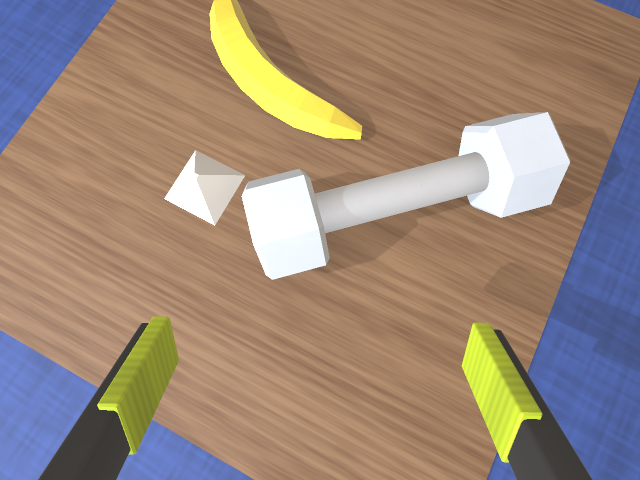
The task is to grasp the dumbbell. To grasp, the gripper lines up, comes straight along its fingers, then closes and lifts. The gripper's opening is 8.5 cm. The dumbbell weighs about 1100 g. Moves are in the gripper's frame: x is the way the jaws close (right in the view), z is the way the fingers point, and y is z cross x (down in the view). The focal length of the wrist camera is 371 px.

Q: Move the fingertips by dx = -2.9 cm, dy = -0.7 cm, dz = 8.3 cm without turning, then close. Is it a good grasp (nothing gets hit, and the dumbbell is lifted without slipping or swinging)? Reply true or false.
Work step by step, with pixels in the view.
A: Open fingertips: (173, 205) and (349, 209)
Their height above the table: 6.4 cm
Way in: clear.
Between the pads: nothing. They close 0.9 cm short of it.
Answer: false
